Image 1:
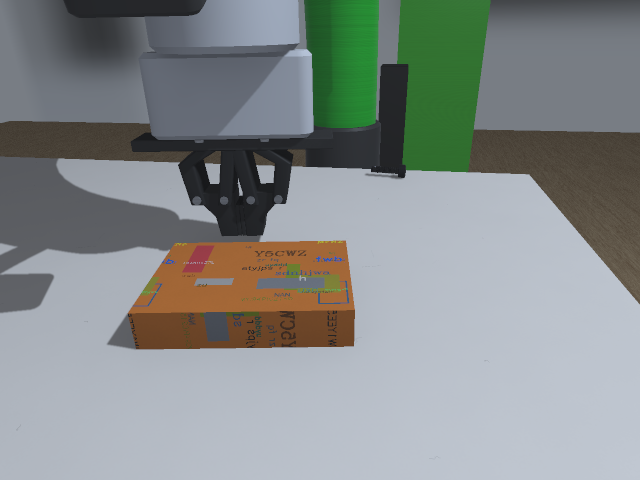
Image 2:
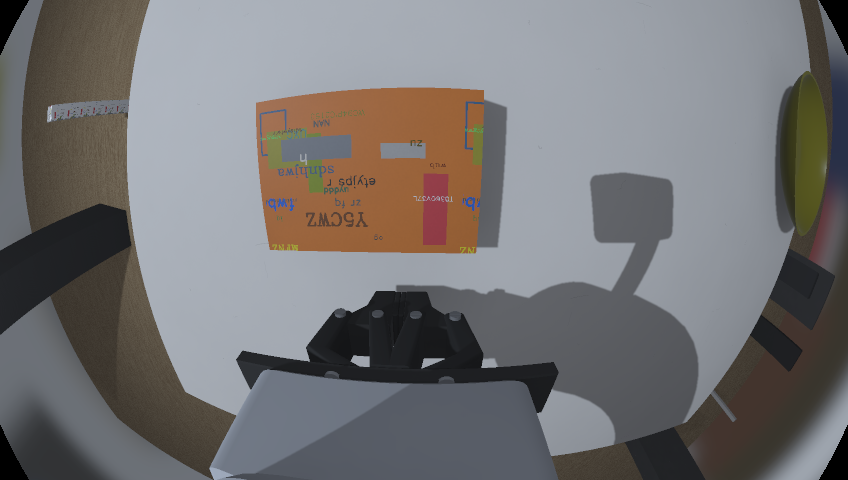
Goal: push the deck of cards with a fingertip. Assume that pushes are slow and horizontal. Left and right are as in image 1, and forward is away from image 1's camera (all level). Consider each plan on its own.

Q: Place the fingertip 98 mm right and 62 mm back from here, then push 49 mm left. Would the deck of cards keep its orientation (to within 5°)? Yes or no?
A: Yes

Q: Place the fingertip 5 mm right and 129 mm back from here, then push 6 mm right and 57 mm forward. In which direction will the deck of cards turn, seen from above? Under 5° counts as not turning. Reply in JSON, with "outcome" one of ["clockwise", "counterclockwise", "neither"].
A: {"outcome": "neither"}

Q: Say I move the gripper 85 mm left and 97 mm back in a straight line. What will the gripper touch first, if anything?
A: The deck of cards

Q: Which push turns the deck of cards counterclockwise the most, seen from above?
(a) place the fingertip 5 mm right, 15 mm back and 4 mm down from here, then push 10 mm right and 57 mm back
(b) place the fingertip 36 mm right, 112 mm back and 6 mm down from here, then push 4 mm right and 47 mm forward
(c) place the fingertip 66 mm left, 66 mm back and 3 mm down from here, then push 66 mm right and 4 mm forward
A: (b)

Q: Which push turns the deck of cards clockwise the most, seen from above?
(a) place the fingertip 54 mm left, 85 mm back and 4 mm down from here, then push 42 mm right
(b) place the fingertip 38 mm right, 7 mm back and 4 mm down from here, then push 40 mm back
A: (b)

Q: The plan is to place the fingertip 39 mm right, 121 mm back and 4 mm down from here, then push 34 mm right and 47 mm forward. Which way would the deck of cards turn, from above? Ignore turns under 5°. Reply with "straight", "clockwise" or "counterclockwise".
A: counterclockwise

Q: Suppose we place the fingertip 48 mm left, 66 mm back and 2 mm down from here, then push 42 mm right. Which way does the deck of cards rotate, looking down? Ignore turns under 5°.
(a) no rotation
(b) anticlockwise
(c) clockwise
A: a

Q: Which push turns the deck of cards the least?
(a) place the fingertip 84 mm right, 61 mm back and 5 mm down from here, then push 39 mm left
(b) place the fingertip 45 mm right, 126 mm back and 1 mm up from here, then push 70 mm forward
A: (a)

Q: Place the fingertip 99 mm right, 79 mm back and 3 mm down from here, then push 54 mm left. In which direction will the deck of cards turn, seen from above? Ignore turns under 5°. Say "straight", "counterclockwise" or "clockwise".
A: clockwise

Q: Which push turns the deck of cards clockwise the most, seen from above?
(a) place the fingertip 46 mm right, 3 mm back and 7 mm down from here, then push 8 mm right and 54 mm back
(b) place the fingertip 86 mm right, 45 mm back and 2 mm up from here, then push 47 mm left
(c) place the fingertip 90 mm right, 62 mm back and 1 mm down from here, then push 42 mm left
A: (a)

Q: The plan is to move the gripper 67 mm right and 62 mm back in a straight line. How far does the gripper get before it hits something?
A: About 33 mm

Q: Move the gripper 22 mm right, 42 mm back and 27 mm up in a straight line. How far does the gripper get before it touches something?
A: All the way
